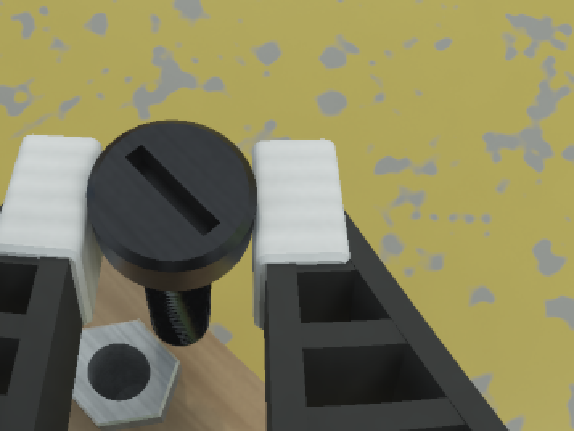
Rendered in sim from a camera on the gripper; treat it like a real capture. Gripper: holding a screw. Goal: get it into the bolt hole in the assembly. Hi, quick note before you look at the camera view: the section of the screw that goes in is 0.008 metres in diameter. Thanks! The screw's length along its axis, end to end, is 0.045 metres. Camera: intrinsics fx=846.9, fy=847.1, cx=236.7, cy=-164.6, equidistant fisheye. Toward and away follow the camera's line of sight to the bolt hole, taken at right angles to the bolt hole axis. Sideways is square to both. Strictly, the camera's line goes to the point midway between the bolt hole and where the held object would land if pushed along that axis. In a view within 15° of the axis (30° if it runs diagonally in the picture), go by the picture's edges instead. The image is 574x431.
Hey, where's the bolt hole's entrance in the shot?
[118, 371]
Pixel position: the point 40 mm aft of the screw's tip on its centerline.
[172, 212]
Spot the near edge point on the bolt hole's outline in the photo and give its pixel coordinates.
[128, 399]
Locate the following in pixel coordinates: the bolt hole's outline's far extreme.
[109, 344]
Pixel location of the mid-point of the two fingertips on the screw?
[178, 177]
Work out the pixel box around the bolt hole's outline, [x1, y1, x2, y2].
[87, 343, 150, 400]
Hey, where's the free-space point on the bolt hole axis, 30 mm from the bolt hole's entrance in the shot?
[83, 306]
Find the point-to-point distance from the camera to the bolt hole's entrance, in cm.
12.0 cm
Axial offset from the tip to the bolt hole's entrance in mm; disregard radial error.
Hard to tell from nearly end-on: probably 0 to 9 mm. A look from the side would help.
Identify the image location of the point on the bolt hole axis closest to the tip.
[117, 369]
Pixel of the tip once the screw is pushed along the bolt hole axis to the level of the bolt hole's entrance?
[180, 323]
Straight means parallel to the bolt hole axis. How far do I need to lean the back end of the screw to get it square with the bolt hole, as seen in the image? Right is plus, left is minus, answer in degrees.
-2°
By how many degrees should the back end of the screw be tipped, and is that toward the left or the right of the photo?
2°, toward the left.
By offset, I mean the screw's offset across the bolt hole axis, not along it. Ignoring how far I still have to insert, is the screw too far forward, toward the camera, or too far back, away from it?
It's too far back.
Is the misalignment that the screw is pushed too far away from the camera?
Yes
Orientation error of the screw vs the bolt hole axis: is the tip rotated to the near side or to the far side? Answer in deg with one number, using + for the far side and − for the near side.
2
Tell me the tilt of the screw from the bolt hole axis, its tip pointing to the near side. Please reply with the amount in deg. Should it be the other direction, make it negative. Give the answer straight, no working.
-2
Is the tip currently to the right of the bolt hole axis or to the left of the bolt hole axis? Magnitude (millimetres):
Right, 10.1 mm
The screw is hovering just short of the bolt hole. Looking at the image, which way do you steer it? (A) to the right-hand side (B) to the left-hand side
B
